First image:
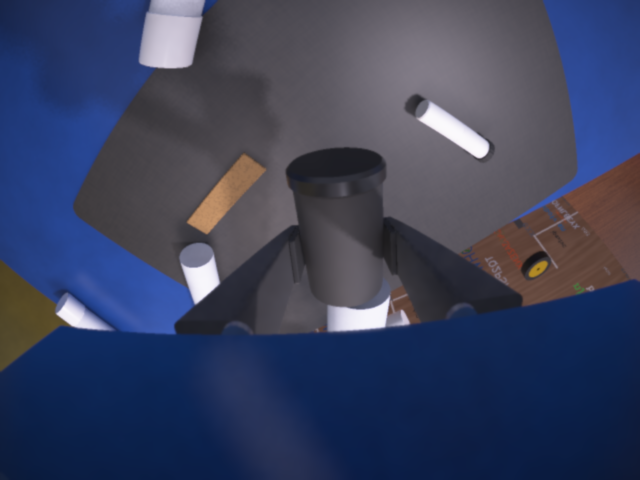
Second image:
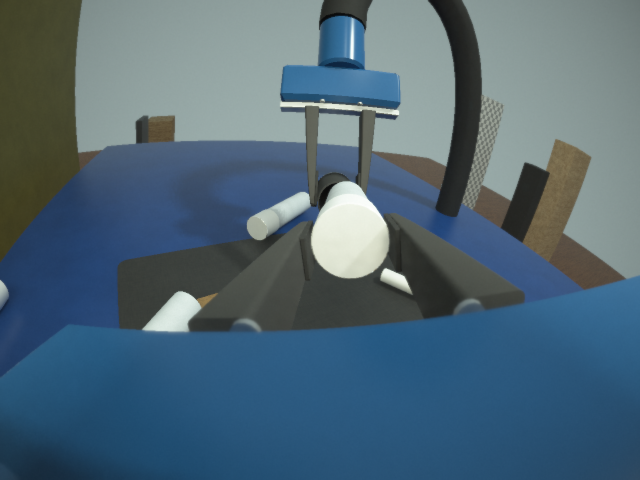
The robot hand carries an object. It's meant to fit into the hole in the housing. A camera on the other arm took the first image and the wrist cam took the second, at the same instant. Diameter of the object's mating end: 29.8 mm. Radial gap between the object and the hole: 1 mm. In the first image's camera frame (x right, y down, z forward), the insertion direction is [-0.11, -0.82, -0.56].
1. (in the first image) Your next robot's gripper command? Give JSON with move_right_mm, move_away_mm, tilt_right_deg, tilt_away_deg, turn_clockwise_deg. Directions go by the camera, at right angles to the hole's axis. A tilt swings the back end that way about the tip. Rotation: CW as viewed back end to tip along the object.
{"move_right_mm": -5.9, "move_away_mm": 2.6, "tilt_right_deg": 5, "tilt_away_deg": 3, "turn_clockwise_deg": 0}
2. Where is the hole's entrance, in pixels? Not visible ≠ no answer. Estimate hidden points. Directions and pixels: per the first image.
(346, 281)
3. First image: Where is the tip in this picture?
(358, 288)
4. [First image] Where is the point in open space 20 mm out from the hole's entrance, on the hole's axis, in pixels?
(348, 310)
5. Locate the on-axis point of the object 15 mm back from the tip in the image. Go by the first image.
(357, 310)
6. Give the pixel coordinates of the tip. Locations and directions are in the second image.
(346, 199)
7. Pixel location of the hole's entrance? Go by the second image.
(338, 202)
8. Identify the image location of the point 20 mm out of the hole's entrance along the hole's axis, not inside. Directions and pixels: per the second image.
(340, 207)
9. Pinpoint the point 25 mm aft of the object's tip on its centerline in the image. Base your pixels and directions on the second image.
(346, 204)
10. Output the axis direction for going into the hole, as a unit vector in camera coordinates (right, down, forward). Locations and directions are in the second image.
[-0.02, -0.33, 0.94]
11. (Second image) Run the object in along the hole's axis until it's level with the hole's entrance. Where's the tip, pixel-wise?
(346, 199)
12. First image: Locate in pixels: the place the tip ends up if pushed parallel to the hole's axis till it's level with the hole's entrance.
(358, 284)
